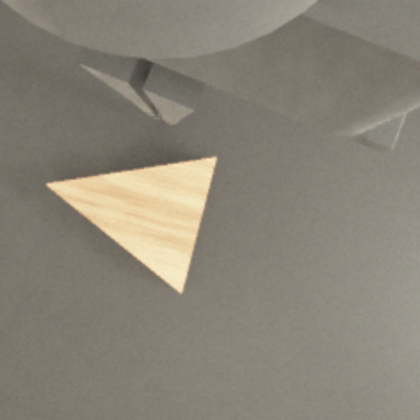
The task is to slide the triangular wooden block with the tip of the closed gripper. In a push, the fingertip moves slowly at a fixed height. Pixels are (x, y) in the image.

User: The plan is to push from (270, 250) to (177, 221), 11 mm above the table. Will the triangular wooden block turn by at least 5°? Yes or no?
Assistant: No
